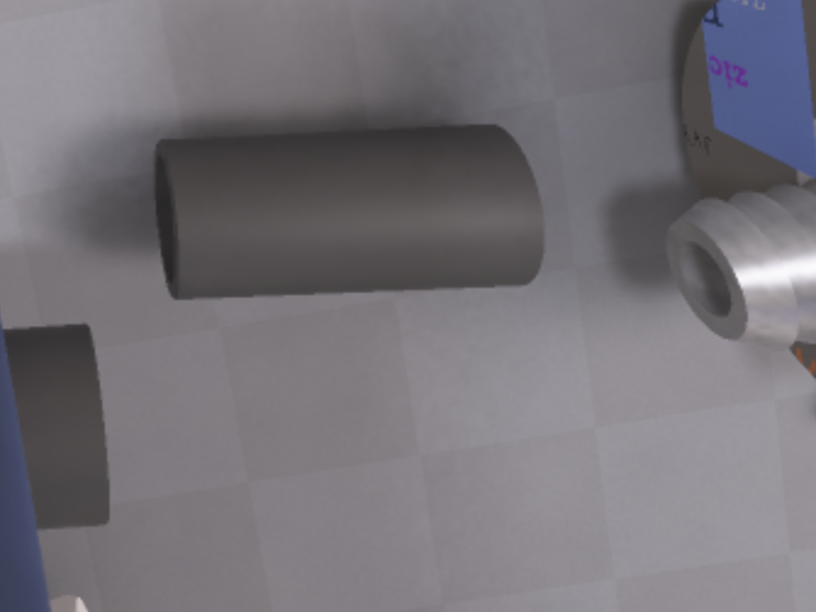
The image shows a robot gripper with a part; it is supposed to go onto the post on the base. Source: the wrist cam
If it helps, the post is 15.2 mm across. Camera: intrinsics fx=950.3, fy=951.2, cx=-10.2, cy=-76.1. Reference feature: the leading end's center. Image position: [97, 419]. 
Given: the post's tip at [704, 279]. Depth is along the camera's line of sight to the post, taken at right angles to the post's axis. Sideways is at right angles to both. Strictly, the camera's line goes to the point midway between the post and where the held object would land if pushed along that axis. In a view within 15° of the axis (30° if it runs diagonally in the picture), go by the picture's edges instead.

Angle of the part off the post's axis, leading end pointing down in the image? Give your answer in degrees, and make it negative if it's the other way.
6
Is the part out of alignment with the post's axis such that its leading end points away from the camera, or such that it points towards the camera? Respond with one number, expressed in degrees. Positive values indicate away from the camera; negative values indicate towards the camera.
7
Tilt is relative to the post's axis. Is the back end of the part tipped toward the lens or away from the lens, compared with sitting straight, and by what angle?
Toward the lens, 7°
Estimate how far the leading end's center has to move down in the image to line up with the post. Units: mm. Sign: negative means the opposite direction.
-3
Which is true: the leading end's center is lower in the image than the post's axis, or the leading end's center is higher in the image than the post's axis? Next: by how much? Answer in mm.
3 mm lower
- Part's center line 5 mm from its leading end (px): [51, 423]
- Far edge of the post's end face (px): [677, 284]
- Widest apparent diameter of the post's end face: 132 px
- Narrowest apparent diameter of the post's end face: 57 px
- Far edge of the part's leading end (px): [92, 418]
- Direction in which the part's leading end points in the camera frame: [1.00, -0.07, 0.00]
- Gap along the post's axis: 65 mm
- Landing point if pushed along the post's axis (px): [717, 307]
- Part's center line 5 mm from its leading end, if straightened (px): [52, 428]
